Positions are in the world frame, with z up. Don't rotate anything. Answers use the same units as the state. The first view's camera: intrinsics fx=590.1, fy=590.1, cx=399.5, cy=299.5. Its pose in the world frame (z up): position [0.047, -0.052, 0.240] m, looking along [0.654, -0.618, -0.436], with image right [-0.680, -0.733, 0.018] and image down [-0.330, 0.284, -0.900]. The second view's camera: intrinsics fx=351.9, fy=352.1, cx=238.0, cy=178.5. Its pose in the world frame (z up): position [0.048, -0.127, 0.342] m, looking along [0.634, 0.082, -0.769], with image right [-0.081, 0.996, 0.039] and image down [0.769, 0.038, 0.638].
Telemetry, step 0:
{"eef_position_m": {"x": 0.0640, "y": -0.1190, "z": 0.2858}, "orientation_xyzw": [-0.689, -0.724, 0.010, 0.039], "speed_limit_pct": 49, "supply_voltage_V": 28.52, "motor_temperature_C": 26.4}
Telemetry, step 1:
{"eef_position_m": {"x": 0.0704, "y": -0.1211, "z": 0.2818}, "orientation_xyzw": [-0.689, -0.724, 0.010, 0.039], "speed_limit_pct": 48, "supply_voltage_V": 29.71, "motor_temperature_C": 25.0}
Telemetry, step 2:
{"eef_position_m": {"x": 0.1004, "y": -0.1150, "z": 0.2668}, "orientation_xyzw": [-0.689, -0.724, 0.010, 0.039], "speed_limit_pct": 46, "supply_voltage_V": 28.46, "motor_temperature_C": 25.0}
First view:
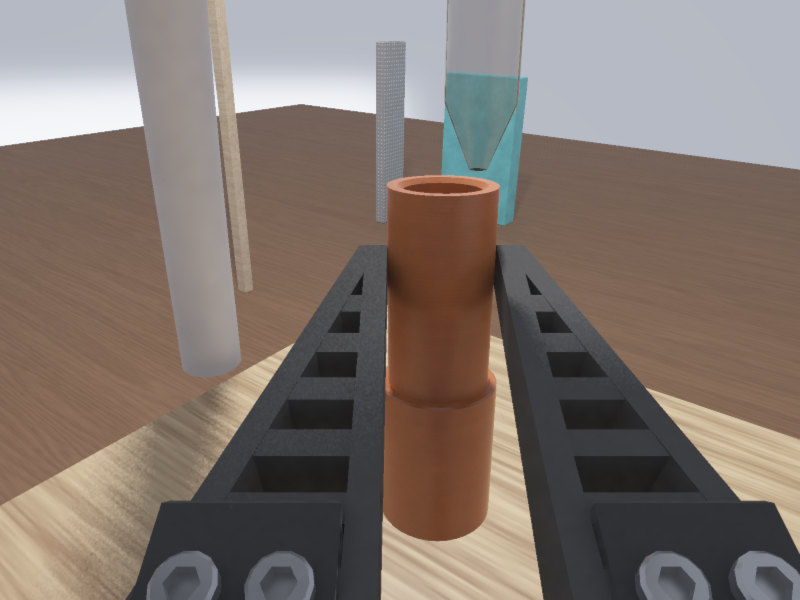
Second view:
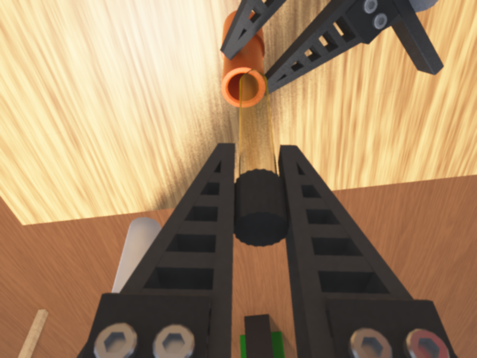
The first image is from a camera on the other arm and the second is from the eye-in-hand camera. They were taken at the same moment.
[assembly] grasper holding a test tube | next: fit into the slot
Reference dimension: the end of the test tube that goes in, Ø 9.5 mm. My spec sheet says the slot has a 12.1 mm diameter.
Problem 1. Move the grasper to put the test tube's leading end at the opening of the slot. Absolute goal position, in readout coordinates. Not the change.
{"x": 0.1088, "y": -0.1174, "z": 0.2626}
